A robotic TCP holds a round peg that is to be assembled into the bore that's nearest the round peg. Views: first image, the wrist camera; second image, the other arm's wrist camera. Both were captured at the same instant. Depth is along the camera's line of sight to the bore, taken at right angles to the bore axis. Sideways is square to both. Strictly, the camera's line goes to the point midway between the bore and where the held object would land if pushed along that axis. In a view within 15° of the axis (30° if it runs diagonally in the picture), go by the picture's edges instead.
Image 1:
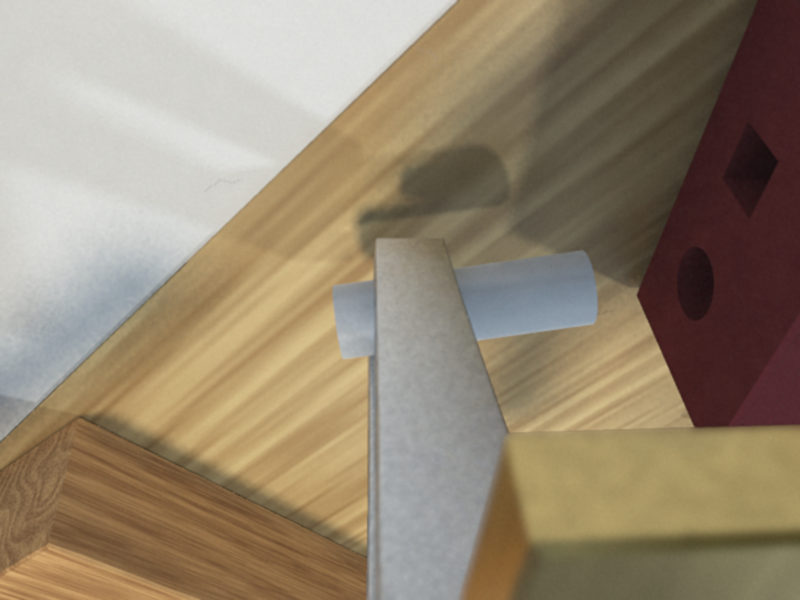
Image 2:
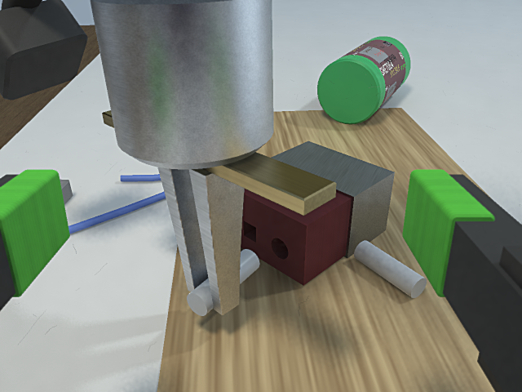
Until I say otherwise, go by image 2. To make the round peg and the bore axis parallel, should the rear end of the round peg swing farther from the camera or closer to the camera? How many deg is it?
Farther, 7°

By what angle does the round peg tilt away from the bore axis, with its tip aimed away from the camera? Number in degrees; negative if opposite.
+7

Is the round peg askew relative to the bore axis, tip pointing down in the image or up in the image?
Up

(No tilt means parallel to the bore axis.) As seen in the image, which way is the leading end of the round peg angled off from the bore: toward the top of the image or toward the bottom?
top
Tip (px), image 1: (586, 287)
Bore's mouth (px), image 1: (694, 283)
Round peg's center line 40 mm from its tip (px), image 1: (344, 321)
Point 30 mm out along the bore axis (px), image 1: (523, 284)
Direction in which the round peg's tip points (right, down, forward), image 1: [0.99, -0.14, 0.00]
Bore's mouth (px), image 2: (279, 248)
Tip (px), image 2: (250, 259)
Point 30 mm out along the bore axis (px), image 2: (239, 273)
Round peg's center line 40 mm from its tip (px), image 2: (198, 303)
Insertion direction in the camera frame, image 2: [0.70, -0.36, 0.61]
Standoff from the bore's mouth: 20.4 mm
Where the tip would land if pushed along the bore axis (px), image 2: (277, 243)
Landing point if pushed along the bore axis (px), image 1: (704, 286)
